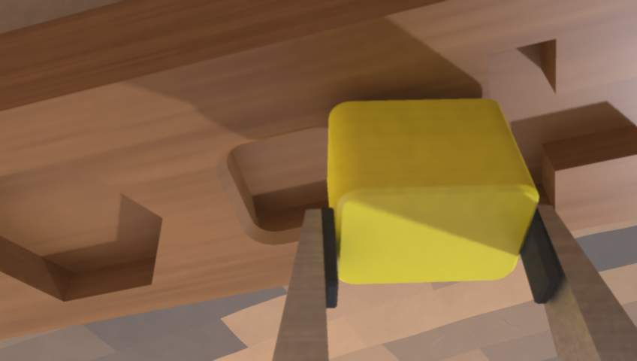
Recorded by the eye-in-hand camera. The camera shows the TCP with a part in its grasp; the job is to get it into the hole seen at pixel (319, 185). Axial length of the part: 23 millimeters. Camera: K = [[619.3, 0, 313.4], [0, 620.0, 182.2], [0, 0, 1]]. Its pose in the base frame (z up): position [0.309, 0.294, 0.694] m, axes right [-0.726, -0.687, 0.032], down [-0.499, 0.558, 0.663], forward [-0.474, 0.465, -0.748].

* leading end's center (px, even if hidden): (410, 147)
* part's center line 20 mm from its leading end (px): (429, 227)
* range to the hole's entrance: 12.1 cm
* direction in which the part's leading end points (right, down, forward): [-0.04, -0.68, 0.73]
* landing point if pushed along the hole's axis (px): (408, 139)
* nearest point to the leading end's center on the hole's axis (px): (319, 193)
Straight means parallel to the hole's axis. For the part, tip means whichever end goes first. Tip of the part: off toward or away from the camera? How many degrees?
Toward, 2°
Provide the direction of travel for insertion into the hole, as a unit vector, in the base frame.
[0.00, 0.00, -1.00]
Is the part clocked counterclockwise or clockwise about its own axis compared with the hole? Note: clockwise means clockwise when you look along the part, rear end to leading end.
clockwise
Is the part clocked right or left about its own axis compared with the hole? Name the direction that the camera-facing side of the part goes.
right
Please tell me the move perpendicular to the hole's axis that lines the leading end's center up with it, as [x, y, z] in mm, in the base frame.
[4.4, 19.2, 0.0]
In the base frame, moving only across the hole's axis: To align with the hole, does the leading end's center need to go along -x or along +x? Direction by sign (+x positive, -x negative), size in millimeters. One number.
4.4
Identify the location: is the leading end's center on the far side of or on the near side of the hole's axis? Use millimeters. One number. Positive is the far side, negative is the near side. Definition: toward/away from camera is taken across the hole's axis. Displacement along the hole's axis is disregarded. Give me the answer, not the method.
-8.1
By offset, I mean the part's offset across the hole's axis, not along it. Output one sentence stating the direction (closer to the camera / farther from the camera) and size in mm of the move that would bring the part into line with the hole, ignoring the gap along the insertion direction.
Move it 8.1 mm farther from the camera.
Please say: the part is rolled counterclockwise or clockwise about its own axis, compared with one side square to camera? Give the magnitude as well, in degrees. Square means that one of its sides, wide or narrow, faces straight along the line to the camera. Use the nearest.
clockwise, 16°
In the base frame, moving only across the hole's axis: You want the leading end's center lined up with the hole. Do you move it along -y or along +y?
+y
